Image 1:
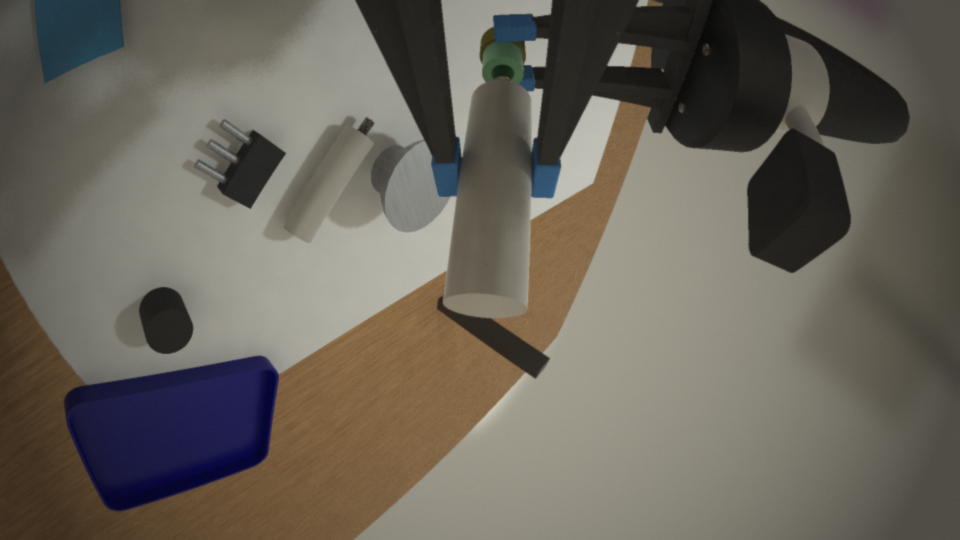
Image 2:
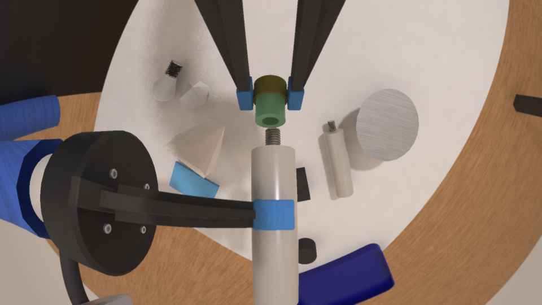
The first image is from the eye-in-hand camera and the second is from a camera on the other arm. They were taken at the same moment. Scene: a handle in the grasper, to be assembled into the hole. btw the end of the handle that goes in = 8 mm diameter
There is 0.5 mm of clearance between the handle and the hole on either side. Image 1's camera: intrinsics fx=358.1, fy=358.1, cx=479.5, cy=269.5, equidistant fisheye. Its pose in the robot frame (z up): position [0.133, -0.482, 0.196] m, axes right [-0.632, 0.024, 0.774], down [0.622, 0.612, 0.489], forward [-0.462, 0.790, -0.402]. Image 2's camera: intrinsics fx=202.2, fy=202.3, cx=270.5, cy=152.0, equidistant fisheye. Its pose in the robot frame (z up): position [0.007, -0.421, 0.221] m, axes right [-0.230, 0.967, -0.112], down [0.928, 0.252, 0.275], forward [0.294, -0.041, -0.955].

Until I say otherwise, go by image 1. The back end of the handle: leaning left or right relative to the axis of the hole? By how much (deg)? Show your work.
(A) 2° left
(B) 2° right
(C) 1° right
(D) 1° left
Tip at (502, 83)
50 mm back along its center line: (494, 187)
If it were straight, that would be at (501, 186)
The difference has a component of 6.9 px left
At about 3.37 px/mm, that's 6.9 / 3.37 = 2.0 mm
Its back end leans asin(2.0 / 50) = 2° that way, so its tip points right
So: A

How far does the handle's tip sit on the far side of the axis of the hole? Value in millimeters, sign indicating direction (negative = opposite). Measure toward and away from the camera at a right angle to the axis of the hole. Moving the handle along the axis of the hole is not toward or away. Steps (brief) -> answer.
Image 1: tip at (502, 83), hole at (502, 73)
Image 2: tip at (272, 130), hole at (270, 121)
Let g be the gap along the axis, d the offset away from image 1's camera, and s the offset to the right in image 1
s ≈ 0.0 mm
In image 1 it looks 4.1 mm out along the axis: 0.58 g + 0.81 d = 4.1
In image 2 it looks 4.7 mm out along the axis: 0.88 g + 0.02 d - 0.47 s = 4.7
Solving: g = 5.3 mm, d = 1.3 mm
So: 1.3

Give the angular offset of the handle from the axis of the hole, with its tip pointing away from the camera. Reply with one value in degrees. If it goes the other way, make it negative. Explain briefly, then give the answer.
If it were straight, the handle would be seen about 37° from end-on
It's seen about 38° from end-on
Its back end leans 38 - 37 = 1° farther from the camera, so its tip points closer to the camera
So: -1
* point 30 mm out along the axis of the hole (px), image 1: (502, 124)
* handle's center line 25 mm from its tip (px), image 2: (273, 178)
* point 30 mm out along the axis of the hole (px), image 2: (270, 177)
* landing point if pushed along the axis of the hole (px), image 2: (272, 121)
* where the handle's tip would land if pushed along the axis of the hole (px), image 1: (502, 76)
